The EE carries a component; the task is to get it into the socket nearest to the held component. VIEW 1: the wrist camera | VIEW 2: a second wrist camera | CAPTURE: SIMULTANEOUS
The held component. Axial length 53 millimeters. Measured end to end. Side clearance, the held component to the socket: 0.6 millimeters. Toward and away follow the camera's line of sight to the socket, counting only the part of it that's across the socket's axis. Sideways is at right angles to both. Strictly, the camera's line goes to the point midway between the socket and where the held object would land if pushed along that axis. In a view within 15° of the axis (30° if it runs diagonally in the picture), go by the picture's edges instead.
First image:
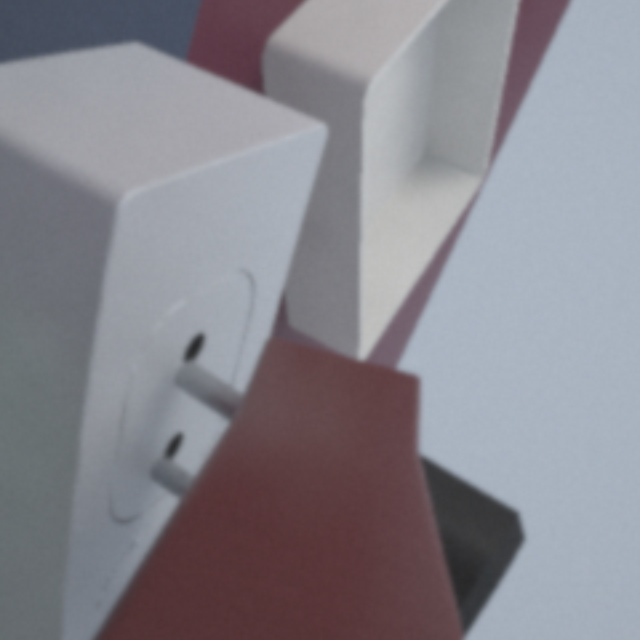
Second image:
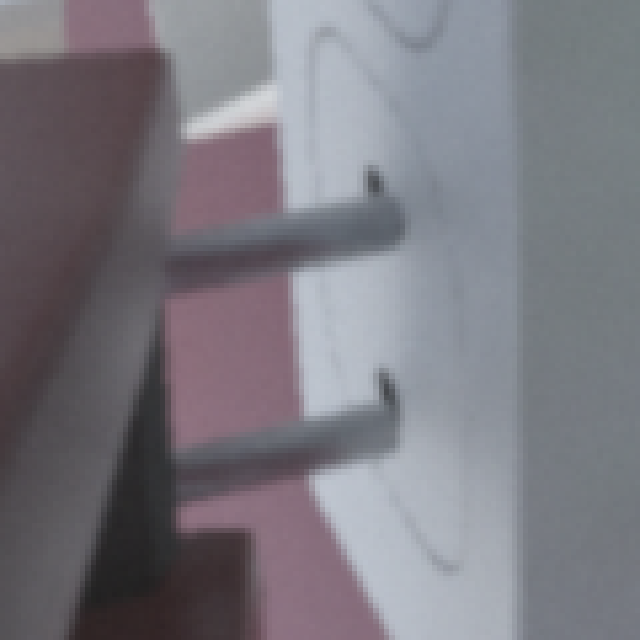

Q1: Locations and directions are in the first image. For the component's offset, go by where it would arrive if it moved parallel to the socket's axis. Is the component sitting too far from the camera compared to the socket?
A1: No
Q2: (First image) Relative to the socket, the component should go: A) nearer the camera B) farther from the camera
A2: B
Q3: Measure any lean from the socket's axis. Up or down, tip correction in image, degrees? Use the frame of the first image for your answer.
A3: Down 4°
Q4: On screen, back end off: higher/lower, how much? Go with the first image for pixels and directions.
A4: Lower, 4°
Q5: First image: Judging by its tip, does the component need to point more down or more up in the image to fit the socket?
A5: down
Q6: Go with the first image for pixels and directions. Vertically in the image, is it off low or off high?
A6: Low
